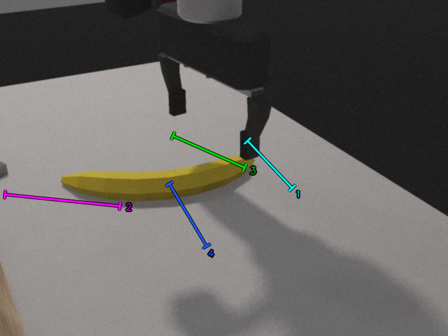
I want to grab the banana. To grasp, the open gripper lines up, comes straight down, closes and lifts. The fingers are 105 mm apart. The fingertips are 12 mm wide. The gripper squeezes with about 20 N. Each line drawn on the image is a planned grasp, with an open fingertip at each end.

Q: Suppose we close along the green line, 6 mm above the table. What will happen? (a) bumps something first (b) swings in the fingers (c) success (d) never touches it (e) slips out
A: a
